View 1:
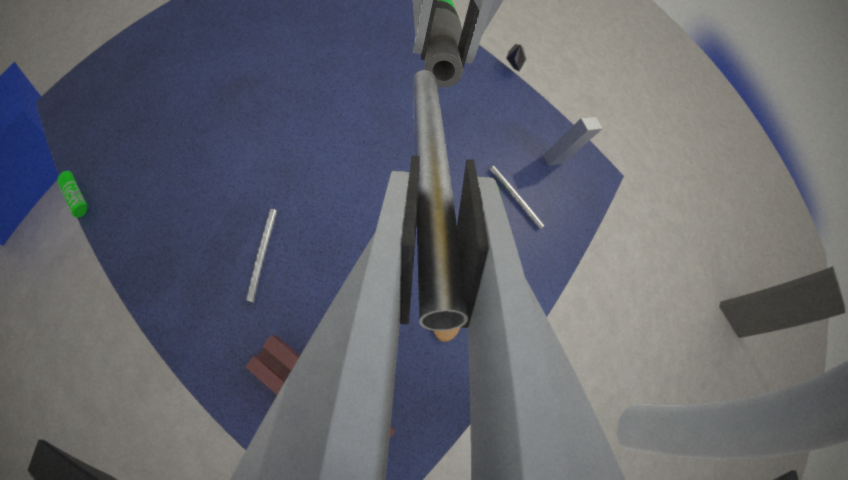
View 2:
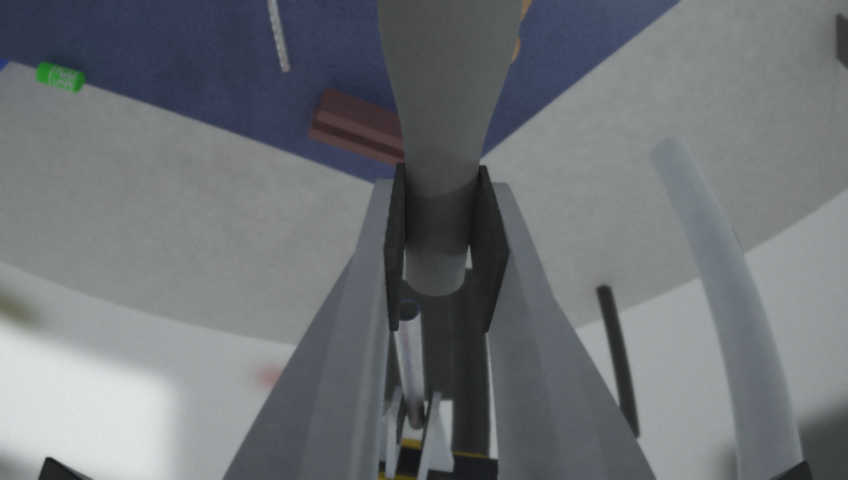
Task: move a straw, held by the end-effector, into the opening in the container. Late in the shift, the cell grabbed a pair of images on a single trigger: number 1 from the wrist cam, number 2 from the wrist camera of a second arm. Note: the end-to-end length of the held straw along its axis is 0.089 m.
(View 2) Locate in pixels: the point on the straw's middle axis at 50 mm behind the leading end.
(413, 388)
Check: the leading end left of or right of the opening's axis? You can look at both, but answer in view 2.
left
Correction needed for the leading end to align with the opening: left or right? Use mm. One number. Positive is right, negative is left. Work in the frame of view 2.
7
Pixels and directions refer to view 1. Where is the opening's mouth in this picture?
(443, 70)
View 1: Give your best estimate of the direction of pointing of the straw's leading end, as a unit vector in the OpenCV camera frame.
[-0.02, -0.76, 0.65]
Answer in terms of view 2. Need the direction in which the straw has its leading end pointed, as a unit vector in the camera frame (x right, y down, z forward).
[-0.04, -0.79, -0.62]
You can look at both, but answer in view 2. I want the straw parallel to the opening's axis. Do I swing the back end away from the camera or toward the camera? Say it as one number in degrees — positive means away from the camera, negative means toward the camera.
-1.5
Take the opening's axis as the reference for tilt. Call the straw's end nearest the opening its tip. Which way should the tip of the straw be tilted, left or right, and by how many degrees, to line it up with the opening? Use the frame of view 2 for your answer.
Right, 3.1 degrees
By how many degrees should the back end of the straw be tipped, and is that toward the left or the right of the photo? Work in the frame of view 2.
3.1°, toward the left.
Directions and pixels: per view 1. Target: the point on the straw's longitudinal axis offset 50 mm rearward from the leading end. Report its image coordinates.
(432, 169)
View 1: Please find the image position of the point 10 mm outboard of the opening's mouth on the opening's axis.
(444, 80)
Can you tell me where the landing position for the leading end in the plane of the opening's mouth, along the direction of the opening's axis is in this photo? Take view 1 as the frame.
(424, 67)
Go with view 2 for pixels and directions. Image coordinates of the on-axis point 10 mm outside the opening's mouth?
(432, 301)
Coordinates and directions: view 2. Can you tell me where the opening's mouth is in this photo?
(434, 275)
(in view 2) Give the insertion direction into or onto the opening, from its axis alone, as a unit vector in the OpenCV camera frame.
[0.01, -0.80, -0.60]
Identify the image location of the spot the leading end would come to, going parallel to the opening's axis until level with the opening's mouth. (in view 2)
(405, 274)
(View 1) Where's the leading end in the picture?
(424, 80)
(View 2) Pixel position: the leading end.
(405, 309)
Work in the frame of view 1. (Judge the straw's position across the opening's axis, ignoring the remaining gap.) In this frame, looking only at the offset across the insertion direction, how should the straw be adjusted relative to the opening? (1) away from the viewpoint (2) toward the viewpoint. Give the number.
1
